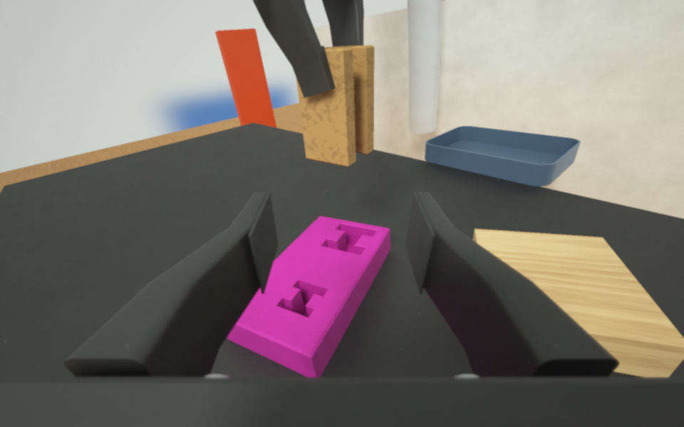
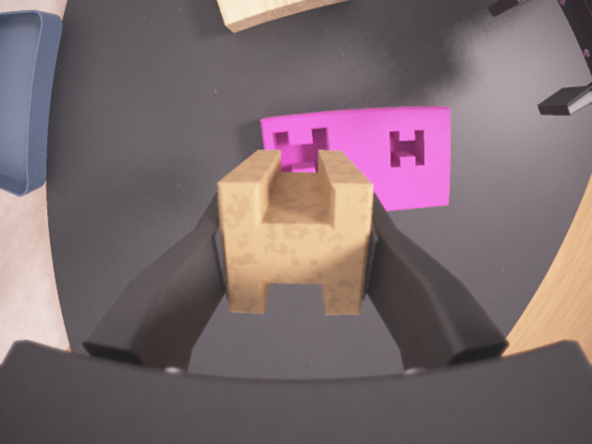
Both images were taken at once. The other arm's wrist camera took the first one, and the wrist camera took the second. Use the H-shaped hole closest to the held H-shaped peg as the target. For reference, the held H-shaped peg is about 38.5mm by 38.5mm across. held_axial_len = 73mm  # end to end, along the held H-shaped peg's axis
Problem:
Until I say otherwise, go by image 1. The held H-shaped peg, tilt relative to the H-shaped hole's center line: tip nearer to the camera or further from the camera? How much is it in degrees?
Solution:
Further, 2°

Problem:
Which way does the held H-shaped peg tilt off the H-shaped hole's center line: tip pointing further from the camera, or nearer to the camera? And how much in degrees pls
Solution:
Further, 2°

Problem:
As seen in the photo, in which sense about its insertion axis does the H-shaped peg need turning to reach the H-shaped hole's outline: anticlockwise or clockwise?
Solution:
anticlockwise

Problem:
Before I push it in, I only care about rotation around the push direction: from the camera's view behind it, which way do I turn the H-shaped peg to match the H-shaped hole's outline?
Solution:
Counterclockwise

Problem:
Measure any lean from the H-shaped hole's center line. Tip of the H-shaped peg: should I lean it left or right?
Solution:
Right.

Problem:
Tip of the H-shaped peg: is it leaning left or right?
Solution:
Left.

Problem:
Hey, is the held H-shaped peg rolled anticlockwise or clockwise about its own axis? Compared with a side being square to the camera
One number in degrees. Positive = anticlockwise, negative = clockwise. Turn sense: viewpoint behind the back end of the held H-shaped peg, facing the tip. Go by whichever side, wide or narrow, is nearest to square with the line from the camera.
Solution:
-34
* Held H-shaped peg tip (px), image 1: (340,155)
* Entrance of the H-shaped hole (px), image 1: (349,237)
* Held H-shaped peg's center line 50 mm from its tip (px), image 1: (336,86)
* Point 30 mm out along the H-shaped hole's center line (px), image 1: (346,209)
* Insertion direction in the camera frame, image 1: [0.10, 0.86, 0.50]
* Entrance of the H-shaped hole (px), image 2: (302,157)
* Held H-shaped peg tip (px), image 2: (299,189)
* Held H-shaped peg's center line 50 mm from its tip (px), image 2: (296,225)
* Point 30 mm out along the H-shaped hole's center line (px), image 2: (301,166)
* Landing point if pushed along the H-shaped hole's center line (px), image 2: (300,157)
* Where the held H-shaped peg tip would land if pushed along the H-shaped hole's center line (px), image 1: (349,236)

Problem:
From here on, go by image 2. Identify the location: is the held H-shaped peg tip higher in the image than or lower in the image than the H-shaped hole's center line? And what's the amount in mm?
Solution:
Lower, 0.7 mm

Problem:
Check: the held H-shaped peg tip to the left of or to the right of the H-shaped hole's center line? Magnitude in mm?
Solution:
Left, 1.0 mm

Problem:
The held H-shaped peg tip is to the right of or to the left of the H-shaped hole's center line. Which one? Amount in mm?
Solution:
Left, 1.0 mm
